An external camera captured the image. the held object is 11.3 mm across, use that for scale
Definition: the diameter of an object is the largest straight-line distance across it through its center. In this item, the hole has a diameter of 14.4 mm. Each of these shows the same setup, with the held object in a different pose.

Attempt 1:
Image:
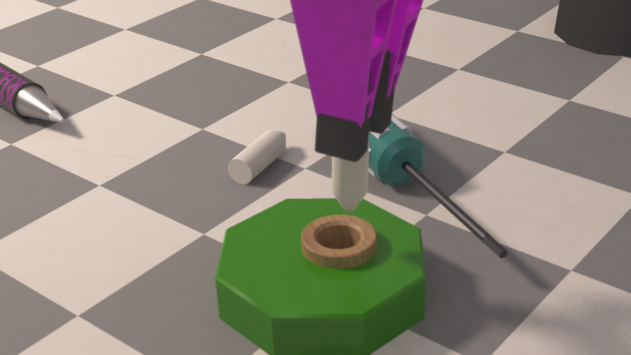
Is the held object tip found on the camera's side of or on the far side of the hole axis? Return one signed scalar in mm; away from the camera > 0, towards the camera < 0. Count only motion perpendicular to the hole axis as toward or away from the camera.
-0.9
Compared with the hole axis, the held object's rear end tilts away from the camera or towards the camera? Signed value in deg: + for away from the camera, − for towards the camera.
-1
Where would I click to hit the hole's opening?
[338, 234]
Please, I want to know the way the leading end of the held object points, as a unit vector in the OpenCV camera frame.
[0.00, 0.85, 0.52]
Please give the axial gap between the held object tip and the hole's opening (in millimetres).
10.7 mm

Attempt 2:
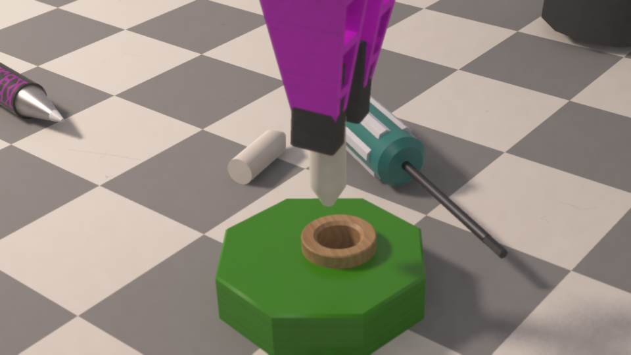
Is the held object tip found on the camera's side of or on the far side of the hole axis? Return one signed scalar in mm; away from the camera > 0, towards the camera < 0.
-5.0
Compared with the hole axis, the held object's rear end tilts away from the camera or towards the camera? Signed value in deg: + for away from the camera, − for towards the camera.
2
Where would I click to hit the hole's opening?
[338, 234]
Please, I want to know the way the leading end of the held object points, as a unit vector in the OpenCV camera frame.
[0.02, 0.87, 0.48]
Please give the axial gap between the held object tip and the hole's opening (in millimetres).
15.2 mm
